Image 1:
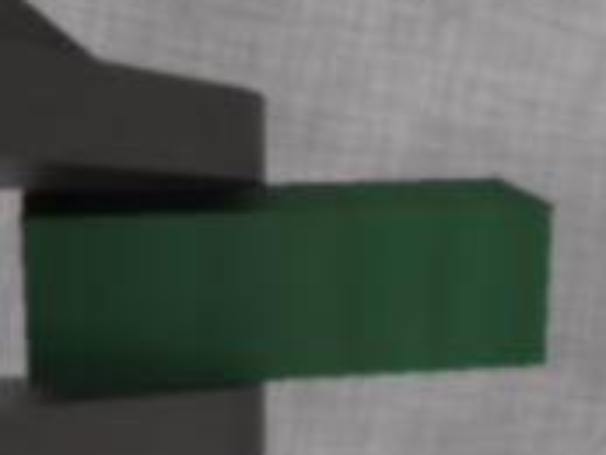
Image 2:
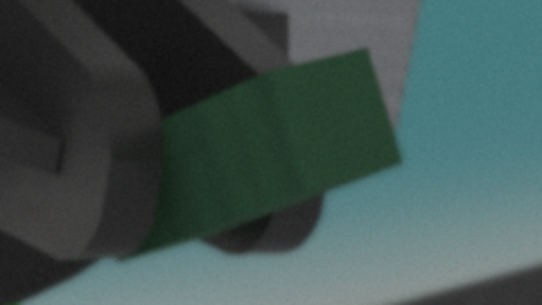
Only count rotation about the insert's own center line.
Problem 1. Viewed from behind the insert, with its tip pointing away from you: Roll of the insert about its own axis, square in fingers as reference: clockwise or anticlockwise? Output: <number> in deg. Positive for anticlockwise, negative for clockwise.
-13
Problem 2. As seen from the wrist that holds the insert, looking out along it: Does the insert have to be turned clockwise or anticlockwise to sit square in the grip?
anticlockwise
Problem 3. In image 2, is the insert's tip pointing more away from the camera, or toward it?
toward
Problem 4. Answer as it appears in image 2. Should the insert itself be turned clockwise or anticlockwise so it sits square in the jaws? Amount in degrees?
clockwise, 13°
